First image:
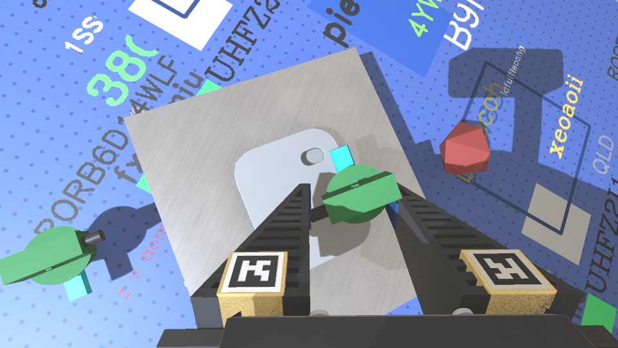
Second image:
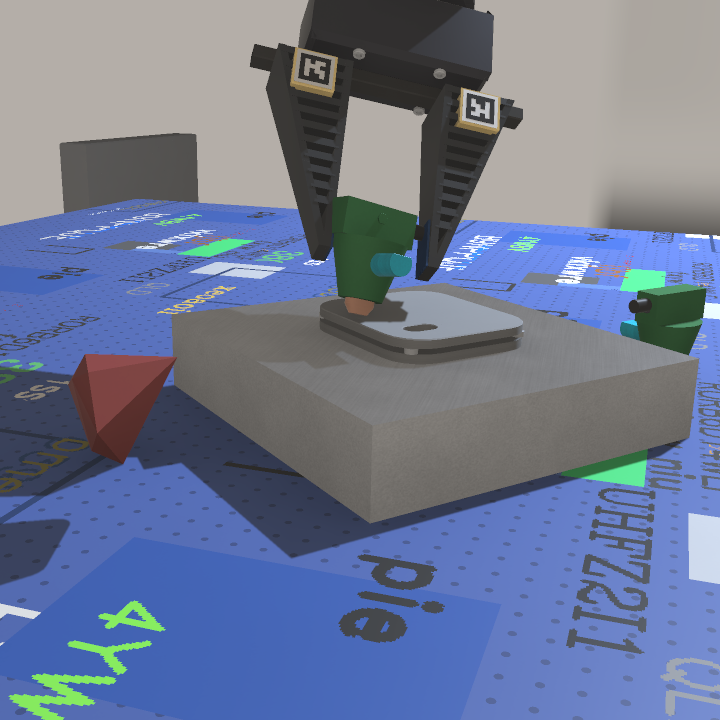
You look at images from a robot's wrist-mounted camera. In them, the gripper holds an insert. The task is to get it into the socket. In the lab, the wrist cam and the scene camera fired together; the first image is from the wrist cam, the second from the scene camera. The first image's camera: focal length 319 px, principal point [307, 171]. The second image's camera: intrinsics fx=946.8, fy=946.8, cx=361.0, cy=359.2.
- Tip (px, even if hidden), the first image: [349, 186]
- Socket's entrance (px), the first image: [312, 156]
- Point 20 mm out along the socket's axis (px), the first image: [321, 146]
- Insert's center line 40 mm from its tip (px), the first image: [361, 198]
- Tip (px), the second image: [357, 314]
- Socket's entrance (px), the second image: [419, 327]
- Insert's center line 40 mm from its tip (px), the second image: [375, 210]
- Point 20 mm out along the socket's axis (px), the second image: [422, 273]
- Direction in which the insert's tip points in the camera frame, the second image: [-0.17, 0.99, -0.02]
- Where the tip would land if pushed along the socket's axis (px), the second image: [357, 317]
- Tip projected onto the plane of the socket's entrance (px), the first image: [349, 187]

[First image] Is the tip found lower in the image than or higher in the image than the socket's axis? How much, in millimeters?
Lower, 16.8 mm

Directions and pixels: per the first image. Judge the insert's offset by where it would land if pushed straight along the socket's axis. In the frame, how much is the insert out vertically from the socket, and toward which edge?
16.8 mm, toward the bottom edge

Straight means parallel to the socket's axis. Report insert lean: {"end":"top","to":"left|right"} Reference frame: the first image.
{"end":"top","to":"left"}

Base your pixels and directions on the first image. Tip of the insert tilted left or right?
Right

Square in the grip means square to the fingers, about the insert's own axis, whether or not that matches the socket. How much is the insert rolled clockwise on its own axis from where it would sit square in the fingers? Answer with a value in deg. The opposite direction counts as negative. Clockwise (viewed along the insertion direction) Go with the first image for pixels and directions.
-21

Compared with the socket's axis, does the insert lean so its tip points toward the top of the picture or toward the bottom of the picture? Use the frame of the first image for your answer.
Up

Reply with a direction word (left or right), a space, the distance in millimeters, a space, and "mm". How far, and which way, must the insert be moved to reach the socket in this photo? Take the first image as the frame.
left 20.6 mm

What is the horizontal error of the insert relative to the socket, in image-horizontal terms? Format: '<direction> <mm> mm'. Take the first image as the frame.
right 20.6 mm

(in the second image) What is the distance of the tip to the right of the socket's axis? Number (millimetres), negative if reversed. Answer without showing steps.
-23.4

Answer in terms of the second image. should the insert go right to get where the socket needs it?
yes
